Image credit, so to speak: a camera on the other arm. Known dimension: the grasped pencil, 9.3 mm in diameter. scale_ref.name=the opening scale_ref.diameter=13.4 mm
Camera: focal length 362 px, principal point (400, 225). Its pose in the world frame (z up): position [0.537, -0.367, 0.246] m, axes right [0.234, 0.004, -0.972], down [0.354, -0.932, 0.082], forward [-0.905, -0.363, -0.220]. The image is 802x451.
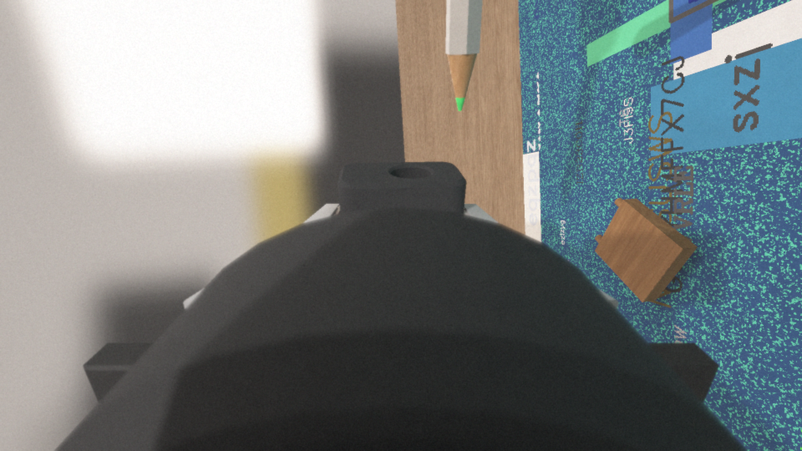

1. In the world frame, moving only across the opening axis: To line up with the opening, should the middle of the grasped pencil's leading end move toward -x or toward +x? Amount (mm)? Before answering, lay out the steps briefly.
Move to the right ≈ -14.1 mm, along [0.32, -0.01, -0.95]
Move away from the viewer ≈ 5.9 mm, along [-0.94, 0.09, -0.32]
x: -14.1 × 0.32 + 5.9 × -0.94 = -10.1 mm
=> -x, 10.1 mm
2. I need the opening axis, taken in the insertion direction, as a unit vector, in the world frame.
[-0.09, -1.00, -0.02]
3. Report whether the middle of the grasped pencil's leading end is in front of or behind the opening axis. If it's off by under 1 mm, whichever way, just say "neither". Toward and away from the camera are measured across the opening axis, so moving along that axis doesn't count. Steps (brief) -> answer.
Leading end at (459, 110), opening at (411, 171)
Gap along the axis ≈ 20.4 mm
Pushed straight in, it lands at (454, 178)
Its miss has a component of 5.9 px toward the viewer
Scale that way ≈ 0.99 px/mm
Offset = 5.9 / 0.99 = 6.0 mm
=> In front
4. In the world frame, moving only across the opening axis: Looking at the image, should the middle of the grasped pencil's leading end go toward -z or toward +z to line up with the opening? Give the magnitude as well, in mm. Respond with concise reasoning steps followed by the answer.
Move to the right ≈ -14.1 mm, along [0.32, -0.01, -0.95]
Move away from the viewer ≈ 5.9 mm, along [-0.94, 0.09, -0.32]
z: -14.1 × -0.95 + 5.9 × -0.32 = 11.5 mm
=> +z, 11.5 mm
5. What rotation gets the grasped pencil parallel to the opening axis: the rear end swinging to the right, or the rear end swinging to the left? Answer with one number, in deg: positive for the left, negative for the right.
-2
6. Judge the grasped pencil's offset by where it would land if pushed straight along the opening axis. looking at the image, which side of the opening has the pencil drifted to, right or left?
right
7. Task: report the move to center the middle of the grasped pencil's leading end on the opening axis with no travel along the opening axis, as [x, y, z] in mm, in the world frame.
[-10.1, 0.7, 11.4]
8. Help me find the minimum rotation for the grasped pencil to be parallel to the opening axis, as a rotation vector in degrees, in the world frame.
[-3, 0, 2]
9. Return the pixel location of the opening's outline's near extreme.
(409, 177)
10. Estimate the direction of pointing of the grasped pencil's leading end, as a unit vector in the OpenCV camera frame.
[0.04, 0.88, 0.48]
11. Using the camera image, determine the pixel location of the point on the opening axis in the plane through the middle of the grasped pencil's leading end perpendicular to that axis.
(412, 106)
